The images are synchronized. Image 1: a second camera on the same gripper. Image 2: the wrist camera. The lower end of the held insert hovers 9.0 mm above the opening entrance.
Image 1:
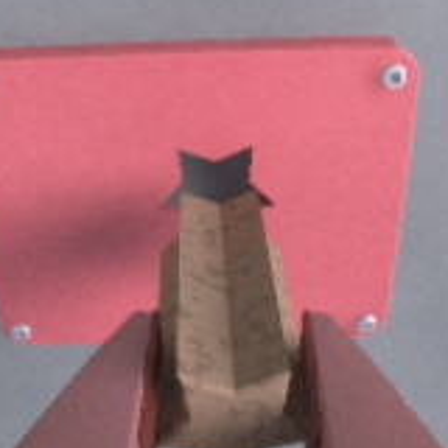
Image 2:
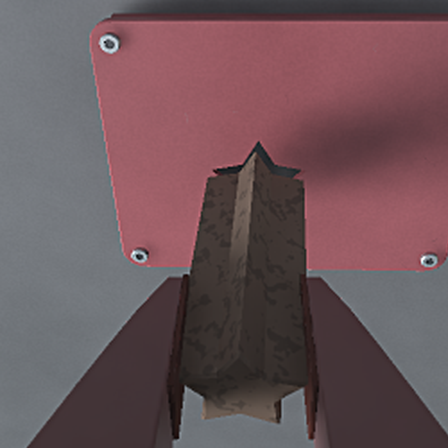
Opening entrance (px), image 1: (215, 191)
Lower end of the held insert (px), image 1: (219, 233)
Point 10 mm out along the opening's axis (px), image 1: (216, 219)
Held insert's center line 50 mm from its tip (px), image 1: (233, 406)
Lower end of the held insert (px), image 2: (255, 189)
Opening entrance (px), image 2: (258, 183)
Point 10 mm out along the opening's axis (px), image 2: (257, 205)
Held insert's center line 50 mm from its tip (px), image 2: (241, 370)
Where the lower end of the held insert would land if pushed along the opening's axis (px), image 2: (256, 169)
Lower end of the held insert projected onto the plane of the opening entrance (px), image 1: (219, 207)
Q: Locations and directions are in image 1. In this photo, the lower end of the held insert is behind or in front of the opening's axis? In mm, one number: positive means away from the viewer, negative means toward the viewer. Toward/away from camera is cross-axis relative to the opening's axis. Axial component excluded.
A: 4.4
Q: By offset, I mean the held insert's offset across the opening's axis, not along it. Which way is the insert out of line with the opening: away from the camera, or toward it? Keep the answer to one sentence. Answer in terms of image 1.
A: It is out of line away from the camera.
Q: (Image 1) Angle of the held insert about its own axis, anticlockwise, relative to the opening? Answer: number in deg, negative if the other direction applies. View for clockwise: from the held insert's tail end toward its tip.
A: -1
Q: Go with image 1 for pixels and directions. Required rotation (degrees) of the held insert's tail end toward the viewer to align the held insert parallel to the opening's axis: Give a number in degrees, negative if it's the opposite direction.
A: -7
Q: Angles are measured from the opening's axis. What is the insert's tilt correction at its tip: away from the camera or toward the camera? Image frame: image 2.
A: The tip needs 7° away from the camera.
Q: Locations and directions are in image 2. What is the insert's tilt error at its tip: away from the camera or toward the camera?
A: The tip is off by 7° toward the camera.
